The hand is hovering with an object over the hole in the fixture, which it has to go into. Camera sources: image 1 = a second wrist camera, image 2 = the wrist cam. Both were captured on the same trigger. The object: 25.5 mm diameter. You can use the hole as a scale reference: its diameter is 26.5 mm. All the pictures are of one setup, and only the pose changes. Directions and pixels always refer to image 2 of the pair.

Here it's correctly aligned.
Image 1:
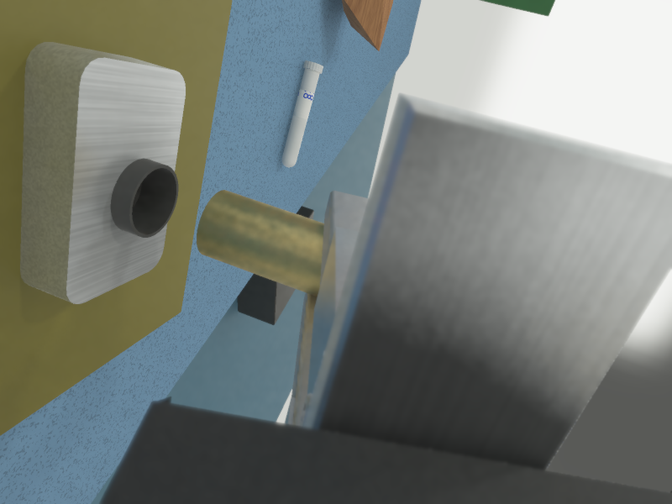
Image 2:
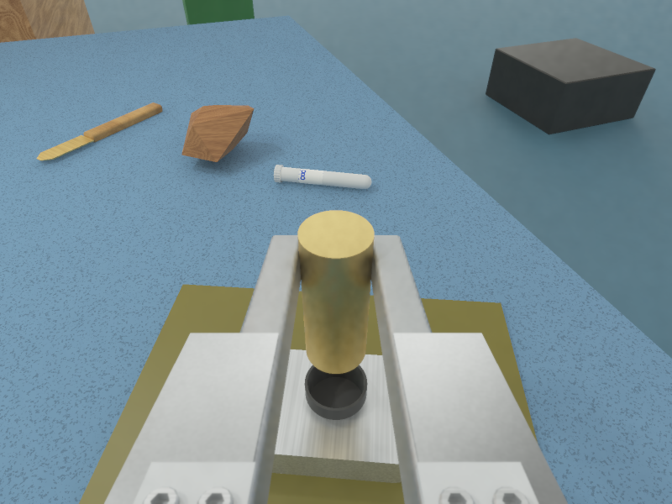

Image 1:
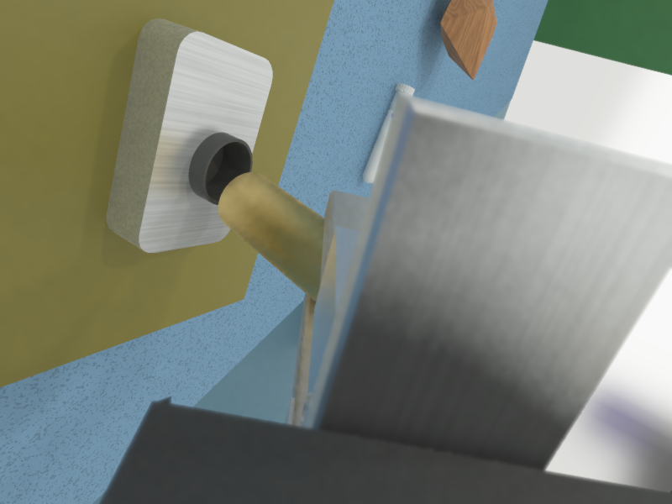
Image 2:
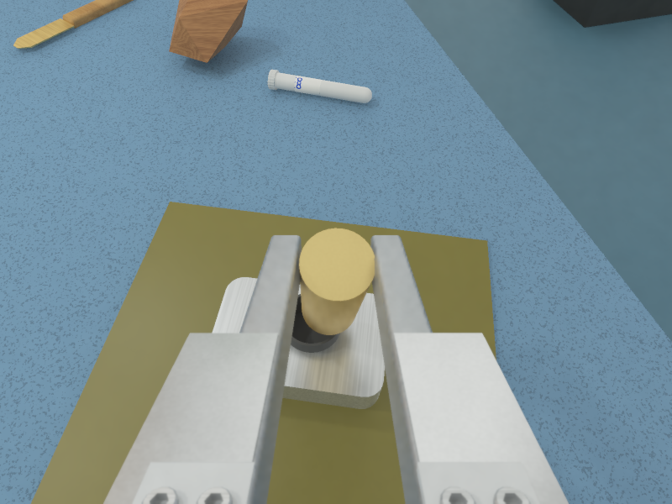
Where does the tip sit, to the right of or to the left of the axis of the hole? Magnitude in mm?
8 mm right
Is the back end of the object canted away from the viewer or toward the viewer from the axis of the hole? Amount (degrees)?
14° toward
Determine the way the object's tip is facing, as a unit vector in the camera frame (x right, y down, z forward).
[-0.06, 0.35, 0.94]
